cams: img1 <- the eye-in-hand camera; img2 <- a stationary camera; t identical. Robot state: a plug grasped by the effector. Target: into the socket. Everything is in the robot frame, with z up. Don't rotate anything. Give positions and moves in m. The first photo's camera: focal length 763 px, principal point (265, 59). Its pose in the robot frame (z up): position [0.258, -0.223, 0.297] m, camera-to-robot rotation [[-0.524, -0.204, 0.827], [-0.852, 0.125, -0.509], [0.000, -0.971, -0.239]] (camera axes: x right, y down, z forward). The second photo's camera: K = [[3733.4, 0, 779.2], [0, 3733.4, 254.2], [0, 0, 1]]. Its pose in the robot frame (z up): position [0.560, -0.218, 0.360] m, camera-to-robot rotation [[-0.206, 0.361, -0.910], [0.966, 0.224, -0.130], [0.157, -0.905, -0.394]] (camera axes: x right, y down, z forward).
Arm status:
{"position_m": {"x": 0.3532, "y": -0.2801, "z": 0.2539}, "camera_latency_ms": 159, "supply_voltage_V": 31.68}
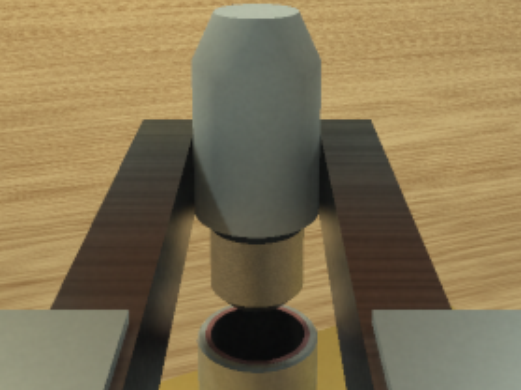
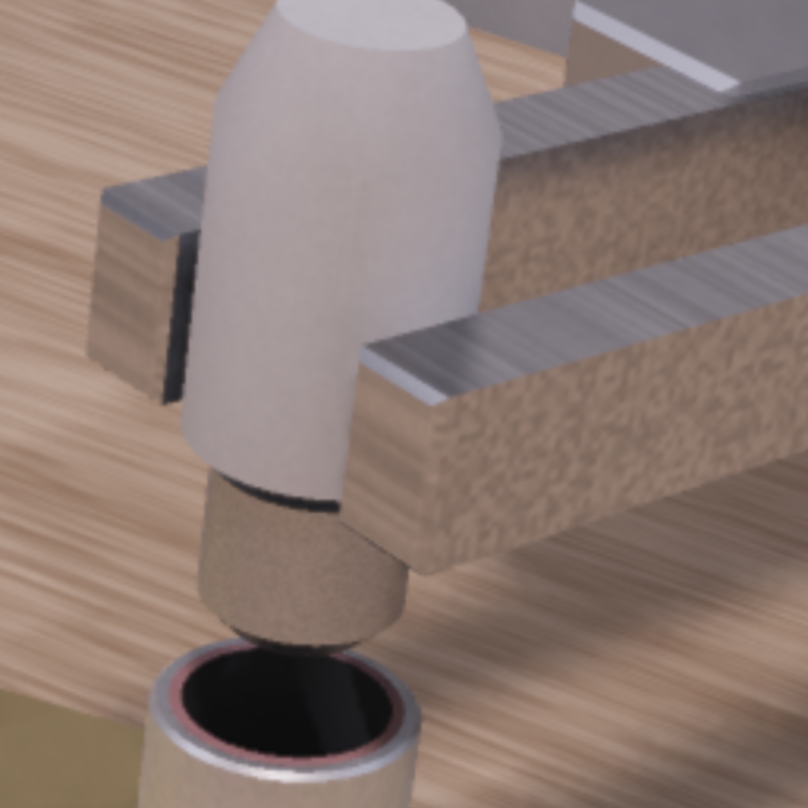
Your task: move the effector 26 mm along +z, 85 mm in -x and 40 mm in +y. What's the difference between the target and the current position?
{"x": -0.0850, "y": 0.0400, "z": 0.0260}
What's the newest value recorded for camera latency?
159 ms
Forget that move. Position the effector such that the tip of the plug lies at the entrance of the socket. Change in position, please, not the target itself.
{"x": 0.0000, "y": 0.0000, "z": -0.0066}
